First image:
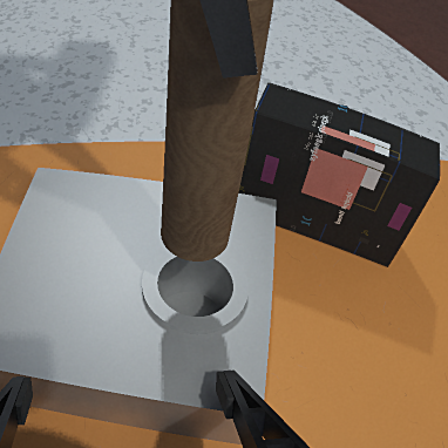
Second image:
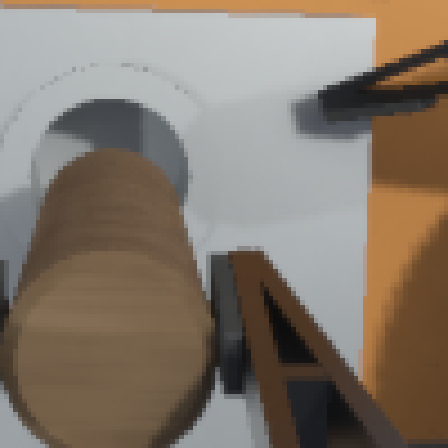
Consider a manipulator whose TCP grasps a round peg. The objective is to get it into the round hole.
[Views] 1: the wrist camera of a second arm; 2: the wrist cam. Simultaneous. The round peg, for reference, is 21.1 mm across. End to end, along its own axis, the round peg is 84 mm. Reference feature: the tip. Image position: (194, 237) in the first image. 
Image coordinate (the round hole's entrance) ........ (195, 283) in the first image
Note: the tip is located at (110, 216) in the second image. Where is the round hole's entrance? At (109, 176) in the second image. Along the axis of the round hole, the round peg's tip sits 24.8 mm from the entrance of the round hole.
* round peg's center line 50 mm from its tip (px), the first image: (210, 105)
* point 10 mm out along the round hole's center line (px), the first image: (198, 266)
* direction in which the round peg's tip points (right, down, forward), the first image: [0.01, 0.52, 0.86]
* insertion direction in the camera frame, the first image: [0.01, 0.51, 0.86]
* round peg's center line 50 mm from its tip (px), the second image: (110, 286)
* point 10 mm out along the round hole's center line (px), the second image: (110, 185)
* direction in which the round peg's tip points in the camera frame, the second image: [-0.01, -0.08, 1.00]
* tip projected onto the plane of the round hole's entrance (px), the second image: (109, 191)
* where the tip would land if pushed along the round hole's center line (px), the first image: (188, 282)
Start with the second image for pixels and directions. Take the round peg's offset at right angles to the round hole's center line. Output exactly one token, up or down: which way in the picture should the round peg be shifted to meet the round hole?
up
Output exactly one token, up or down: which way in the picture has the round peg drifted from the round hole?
down
